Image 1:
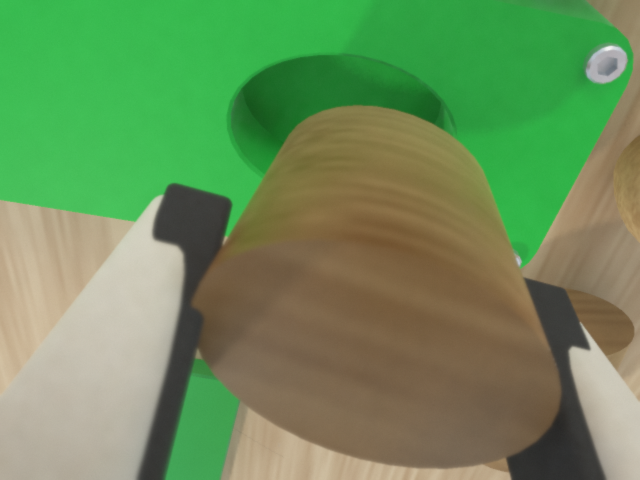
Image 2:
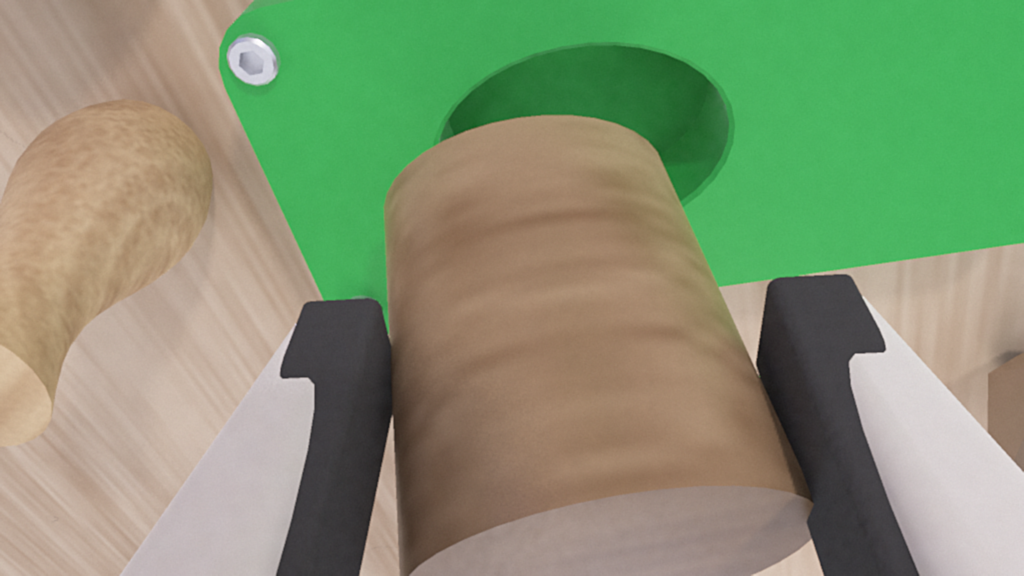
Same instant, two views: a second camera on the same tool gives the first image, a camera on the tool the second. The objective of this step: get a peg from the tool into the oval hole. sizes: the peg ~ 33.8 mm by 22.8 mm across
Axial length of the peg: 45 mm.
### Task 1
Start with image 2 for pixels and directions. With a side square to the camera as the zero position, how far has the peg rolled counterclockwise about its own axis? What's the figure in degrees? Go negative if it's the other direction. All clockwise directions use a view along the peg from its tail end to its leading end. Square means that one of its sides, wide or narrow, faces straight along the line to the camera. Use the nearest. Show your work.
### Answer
Across its leading end, its midline runs from (386, 219) to (661, 176)
Square to the camera, that would run from (390, 231) to (661, 164)
So it's rolled about 7° clockwise
So: -7

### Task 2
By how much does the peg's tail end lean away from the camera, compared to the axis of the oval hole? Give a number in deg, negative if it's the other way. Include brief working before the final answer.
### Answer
If it were straight, the peg would be seen about 31° from end-on
It's seen about 41° from end-on
Its tail end leans 41 - 31 = 10° farther from the camera, so its leading end points closer to the camera
So: 10

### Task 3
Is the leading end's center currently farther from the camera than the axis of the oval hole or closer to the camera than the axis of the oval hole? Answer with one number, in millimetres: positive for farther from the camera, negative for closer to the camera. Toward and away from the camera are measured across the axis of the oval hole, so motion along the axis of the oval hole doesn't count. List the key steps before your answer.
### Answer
Image 2: leading end at (525, 198), oval hole at (580, 151)
Image 1: leading end at (385, 182), oval hole at (342, 136)
Let g be the gap along the axis, d the offset away from image 2's camera, and s the offset to the right in image 2
s ≈ -7.1 mm
In image 2 it looks 4.7 mm out along the axis: 0.47 g + 0.88 d + 0.07 s = 4.7
In image 1 it looks 7.4 mm out along the axis: 0.47 g - 0.82 d - 0.32 s = 7.4
Solving: g = 11.0 mm, d = 0.0 mm
So: 0.0

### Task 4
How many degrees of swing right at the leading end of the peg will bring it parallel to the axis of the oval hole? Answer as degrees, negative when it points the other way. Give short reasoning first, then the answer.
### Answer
Leading end at (525, 198)
30 mm back along its center line: (574, 404)
If it were straight, that would be at (520, 374)
The difference has a component of 53.1 px right
At about 11.02 px/mm, that's 53.1 / 11.02 = 4.8 mm
Its tail end leans asin(4.8 / 30) = 9° that way, so its leading end points left
So: 9

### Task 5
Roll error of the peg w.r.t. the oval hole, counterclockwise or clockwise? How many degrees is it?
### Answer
7° clockwise

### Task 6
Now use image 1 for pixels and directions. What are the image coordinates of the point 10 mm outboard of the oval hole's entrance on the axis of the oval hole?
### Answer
(342, 166)

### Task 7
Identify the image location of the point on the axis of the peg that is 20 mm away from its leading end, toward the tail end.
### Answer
(381, 238)

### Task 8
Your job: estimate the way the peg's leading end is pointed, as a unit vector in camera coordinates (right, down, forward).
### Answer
[0.13, -0.44, 0.89]

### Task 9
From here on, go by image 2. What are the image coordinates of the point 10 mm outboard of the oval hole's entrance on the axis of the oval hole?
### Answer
(583, 191)

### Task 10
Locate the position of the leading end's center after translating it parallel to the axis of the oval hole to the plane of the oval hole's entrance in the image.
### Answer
(526, 154)

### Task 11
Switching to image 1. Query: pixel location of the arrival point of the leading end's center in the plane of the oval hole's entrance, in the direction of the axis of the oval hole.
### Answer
(381, 148)

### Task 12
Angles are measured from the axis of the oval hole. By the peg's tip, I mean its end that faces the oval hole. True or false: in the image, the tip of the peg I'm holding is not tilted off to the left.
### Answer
True

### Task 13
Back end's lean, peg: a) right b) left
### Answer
b
